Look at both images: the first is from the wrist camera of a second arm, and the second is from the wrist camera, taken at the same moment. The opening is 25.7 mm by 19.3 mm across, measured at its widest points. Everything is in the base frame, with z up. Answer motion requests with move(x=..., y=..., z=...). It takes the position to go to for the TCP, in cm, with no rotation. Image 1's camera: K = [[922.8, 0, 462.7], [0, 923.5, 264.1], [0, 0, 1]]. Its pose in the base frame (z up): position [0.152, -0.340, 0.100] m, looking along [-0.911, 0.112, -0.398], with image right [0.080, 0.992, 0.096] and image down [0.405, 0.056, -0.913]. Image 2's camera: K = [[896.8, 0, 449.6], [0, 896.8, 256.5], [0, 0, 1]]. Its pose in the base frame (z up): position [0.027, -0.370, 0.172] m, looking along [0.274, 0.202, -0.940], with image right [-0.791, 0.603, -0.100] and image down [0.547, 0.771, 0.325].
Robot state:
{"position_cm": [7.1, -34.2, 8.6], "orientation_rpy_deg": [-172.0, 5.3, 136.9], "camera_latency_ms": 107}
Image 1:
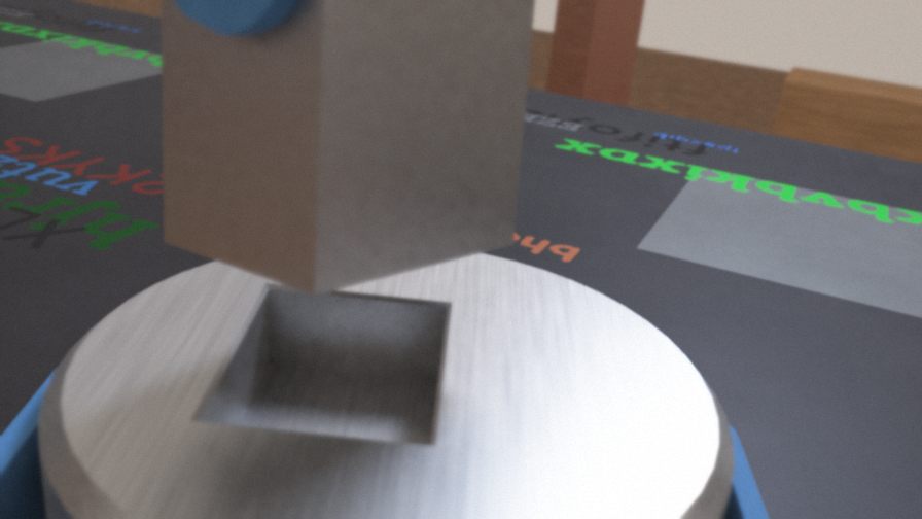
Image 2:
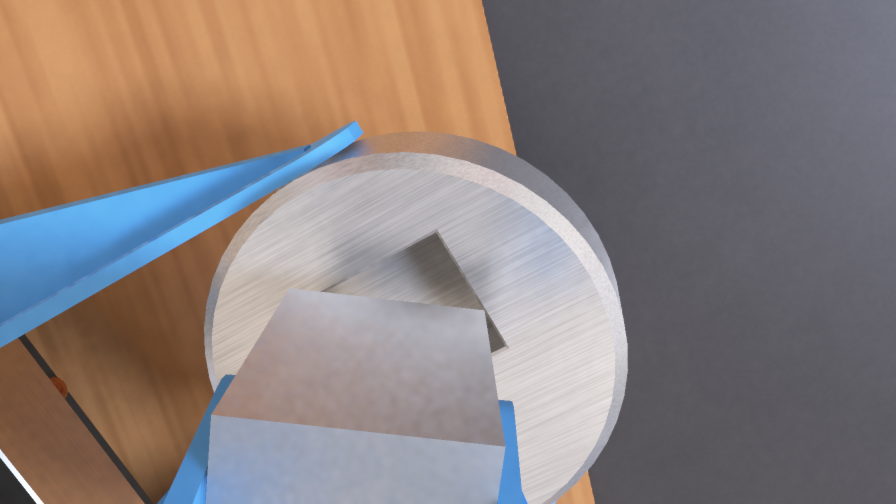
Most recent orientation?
[-172.0, 5.3, 136.9]

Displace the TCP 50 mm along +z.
move(x=7.1, y=-34.2, z=13.6)

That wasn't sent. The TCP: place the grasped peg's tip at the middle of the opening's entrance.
move(x=7.1, y=-34.2, z=7.5)
